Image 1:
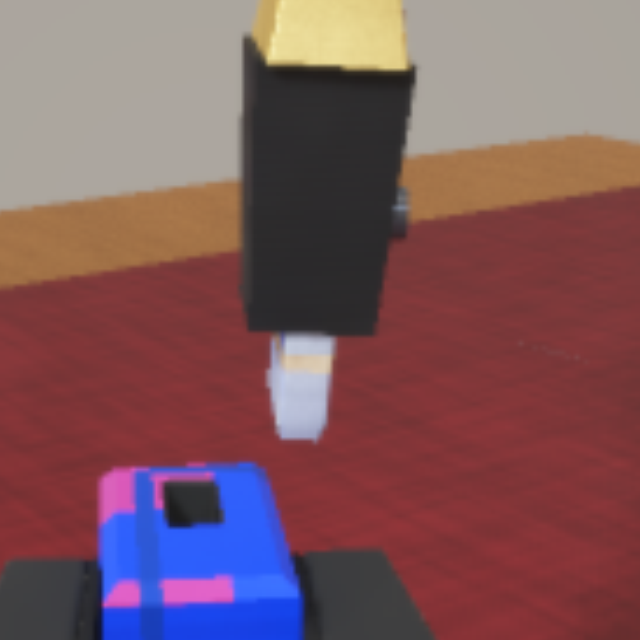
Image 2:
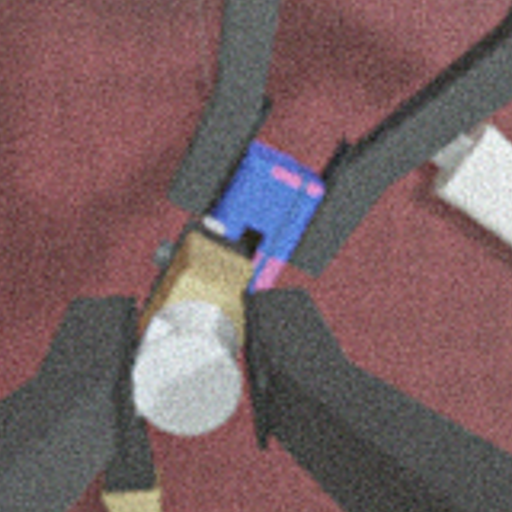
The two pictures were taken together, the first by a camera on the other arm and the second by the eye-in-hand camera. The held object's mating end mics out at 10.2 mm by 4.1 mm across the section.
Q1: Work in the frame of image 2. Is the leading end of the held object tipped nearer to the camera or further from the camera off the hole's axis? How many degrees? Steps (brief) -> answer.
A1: If it were straight, the held object would be seen about 19° from end-on
It's seen about 14° from end-on
Its back end leans 19 - 14 = 5° nearer to the camera, so its leading end points further from the camera
Final answer: 5° further
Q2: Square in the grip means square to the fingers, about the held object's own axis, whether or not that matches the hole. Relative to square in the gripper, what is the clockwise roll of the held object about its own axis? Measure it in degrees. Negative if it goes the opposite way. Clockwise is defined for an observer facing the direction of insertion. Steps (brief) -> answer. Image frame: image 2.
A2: Across its leading end, its midline runs from (194, 239) to (210, 247)
Square in the fingers, that would run from (192, 243) to (211, 243)
So it's rolled about 30° clockwise
Final answer: 30
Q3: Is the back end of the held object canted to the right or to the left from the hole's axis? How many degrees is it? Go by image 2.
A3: 2° left
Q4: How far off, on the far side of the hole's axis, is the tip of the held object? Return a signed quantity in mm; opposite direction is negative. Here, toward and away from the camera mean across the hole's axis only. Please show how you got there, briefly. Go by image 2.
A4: Image 2: leading end at (202, 243), hole at (243, 253)
Image 1: leading end at (295, 421), hole at (192, 501)
Let g be the gap along the axis, d the offset away from image 2's camera, and s the offset to the right in image 2
s ≈ -7.3 mm
In image 2 it looks -3.0 mm out along the axis: 0.34 g + 0.94 d + 0.05 s = -3.0
In image 1 it looks 6.7 mm out along the axis: 0.93 g + 0.31 d - 0.22 s = 6.7
Solving: g = 7.3 mm, d = -5.4 mm
Final answer: -5.4
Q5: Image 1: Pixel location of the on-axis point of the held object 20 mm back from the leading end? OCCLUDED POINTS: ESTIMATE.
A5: (314, 198)
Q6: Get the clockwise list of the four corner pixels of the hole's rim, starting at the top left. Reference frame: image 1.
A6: (164, 481), (213, 479), (222, 523), (169, 526)
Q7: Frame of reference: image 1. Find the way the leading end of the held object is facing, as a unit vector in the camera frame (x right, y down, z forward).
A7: [-0.06, 0.96, 0.27]
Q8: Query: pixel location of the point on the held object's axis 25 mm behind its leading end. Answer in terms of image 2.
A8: (197, 282)
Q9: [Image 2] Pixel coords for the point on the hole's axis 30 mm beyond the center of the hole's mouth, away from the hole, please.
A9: (254, 315)
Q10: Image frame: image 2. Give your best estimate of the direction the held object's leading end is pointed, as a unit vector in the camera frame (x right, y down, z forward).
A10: [0.03, -0.09, 1.00]
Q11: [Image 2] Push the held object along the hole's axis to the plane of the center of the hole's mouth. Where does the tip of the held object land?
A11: (201, 230)
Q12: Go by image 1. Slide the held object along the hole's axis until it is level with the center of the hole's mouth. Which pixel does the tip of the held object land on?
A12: (295, 499)
